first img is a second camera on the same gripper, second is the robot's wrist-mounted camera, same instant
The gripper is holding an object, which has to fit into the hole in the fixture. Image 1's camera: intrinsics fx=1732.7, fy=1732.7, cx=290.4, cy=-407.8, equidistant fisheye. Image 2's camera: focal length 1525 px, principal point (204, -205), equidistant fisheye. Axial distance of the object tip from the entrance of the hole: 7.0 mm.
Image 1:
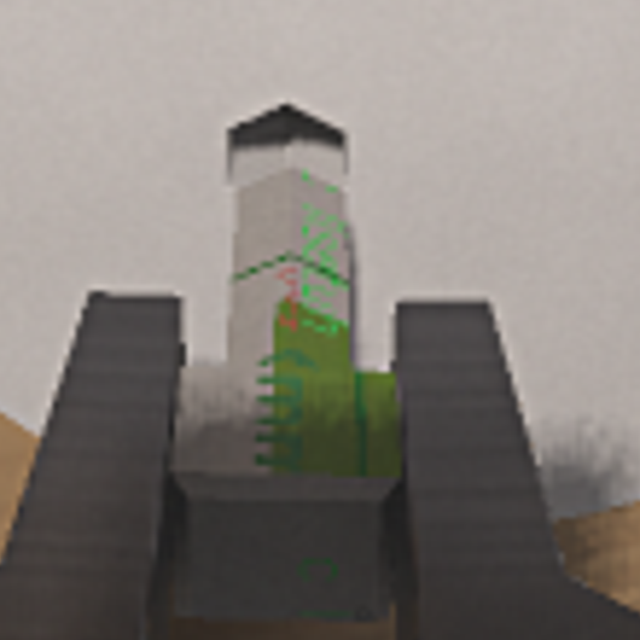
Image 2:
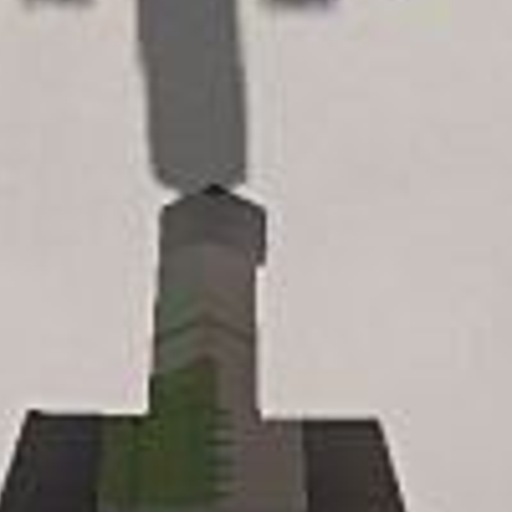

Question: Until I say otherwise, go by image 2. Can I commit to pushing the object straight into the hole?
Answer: Yes. It's lined up and straight, so slide it straight in.
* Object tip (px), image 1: (291, 213)
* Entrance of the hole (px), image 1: (285, 161)
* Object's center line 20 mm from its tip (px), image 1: (287, 405)
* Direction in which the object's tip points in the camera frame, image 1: [0.01, -0.27, 0.96]
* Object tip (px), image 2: (206, 286)
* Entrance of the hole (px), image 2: (212, 236)
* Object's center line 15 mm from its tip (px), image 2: (203, 406)
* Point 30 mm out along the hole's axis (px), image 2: (209, 478)
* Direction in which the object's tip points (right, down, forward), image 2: [0.01, -0.27, 0.96]
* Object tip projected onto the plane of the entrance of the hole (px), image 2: (207, 239)
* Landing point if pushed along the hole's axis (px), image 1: (292, 157)

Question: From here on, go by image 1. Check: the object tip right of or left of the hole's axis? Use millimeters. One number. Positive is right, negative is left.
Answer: 0.5
